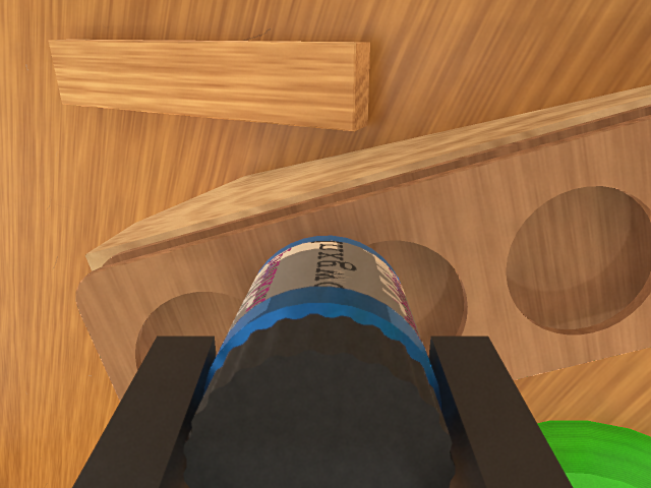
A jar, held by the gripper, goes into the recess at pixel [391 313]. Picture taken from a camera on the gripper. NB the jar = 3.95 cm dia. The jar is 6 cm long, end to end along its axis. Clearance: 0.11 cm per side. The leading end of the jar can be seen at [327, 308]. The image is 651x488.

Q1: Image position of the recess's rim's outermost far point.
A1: [402, 379]

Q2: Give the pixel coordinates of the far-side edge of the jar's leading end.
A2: [339, 370]

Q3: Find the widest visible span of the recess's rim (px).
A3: 152 px

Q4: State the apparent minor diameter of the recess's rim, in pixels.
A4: 138 px

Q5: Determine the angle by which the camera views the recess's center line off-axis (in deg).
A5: 25°

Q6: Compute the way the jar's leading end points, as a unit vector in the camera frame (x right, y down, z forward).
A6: [0.03, -0.26, 0.96]

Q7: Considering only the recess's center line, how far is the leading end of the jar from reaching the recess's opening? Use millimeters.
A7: 8.9 mm

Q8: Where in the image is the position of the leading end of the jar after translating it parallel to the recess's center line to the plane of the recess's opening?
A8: [326, 295]

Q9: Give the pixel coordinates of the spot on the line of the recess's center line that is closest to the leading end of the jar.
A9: [396, 327]

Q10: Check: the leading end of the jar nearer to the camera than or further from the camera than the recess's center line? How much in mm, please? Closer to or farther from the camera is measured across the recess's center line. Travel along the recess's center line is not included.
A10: Nearer, 8.5 mm

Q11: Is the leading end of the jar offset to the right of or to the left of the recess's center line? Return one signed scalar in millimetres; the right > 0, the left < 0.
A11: -16.5

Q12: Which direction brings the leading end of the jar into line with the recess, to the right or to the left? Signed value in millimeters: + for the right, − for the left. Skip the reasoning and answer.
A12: 16.5

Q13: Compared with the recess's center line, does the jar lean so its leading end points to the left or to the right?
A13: Right

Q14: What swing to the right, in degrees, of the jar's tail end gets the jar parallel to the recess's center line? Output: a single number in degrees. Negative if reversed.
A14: 2

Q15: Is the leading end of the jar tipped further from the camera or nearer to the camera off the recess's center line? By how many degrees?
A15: Further, 1°
